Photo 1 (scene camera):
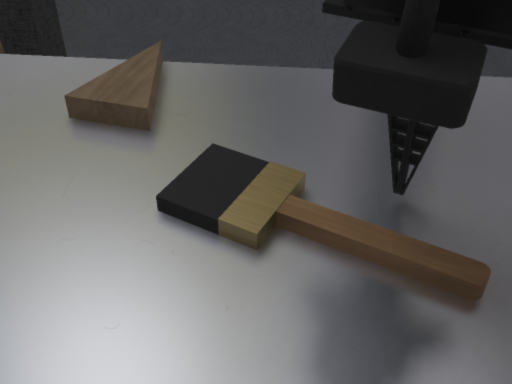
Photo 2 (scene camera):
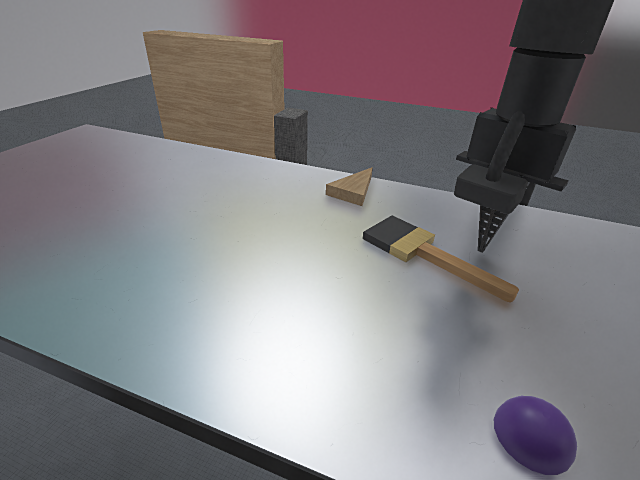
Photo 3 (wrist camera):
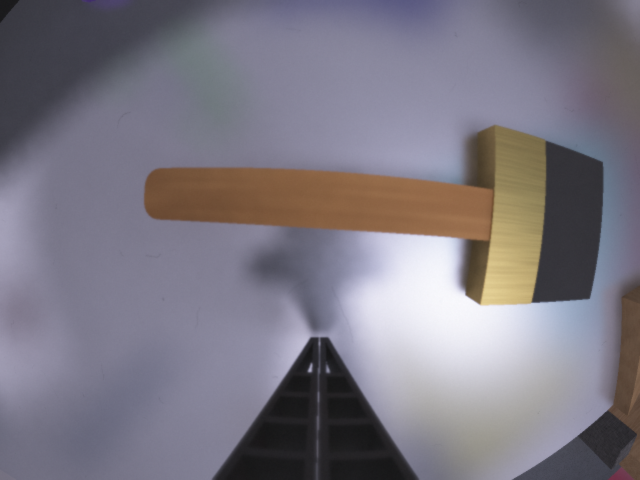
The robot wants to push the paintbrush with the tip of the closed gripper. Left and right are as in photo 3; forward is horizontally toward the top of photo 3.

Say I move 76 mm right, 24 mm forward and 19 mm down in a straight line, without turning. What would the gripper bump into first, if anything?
The table
